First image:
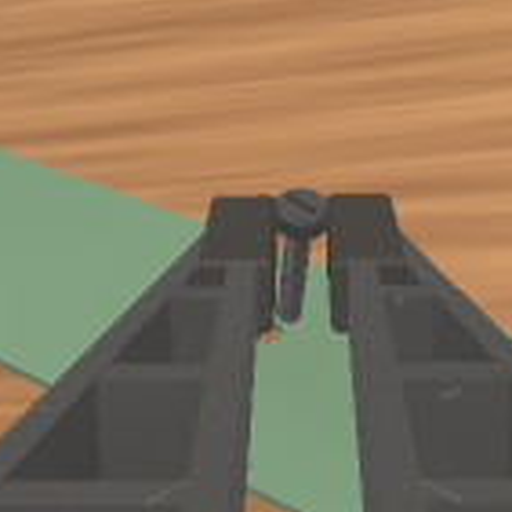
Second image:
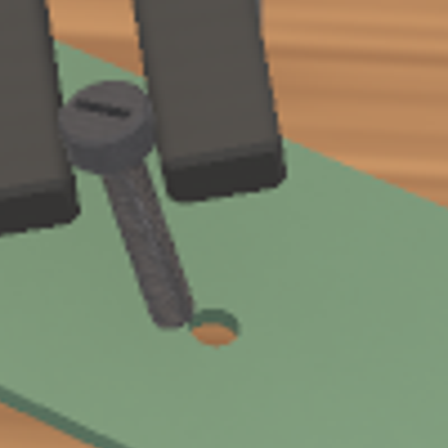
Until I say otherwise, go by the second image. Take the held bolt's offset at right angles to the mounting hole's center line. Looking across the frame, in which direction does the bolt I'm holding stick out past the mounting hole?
To the left.
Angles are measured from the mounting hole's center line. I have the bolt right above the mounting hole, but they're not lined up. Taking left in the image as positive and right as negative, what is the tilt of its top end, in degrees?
18°
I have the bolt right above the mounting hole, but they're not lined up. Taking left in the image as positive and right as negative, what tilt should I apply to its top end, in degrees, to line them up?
-18°
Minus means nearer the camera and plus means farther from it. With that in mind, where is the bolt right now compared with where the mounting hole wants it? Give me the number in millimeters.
-1.1 mm
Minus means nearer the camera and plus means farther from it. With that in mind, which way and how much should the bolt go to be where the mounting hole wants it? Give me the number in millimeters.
+1.1 mm
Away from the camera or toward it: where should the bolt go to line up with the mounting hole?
Away from it
